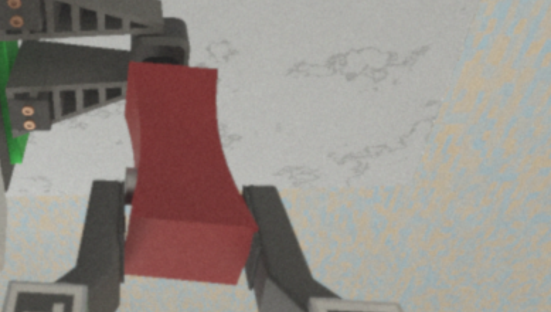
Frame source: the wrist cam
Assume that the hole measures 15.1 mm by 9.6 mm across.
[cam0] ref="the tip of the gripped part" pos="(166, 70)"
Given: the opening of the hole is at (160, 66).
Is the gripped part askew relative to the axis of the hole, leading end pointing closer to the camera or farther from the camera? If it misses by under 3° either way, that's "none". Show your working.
If it were straight, the gripped part would be seen about 40° from end-on
It's seen about 40° from end-on
Its tail end leans 40 - 40 = 0°
Answer: none

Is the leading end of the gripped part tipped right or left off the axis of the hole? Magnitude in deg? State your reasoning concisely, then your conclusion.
Leading end at (166, 70)
50 mm back along its center line: (178, 184)
If it were straight, that would be at (176, 183)
The difference has a component of 1.9 px right
At about 3.53 px/mm, that's 1.9 / 3.53 = 0.5 mm
Its tail end leans asin(0.5 / 50) = 1° that way, so its leading end points left
Answer: 1° left

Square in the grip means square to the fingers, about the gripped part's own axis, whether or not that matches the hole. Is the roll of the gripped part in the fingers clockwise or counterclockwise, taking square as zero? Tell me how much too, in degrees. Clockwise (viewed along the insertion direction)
6° clockwise

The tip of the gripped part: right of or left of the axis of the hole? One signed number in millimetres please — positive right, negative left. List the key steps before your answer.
Leading end at (166, 70), hole at (160, 66)
Gap along the axis ≈ 1.8 mm
Pushed straight in, it lands at (166, 67)
Its miss has a component of 6.3 px right
Scale that way ≈ 2.64 px/mm
Offset = 6.3 / 2.64 = 2.4 mm
Answer: 2.4

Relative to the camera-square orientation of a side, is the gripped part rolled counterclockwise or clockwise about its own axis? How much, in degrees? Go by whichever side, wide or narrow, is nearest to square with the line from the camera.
12° clockwise

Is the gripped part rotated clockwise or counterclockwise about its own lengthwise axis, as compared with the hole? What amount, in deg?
4° clockwise

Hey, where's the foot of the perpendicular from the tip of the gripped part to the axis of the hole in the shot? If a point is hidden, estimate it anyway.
(160, 69)
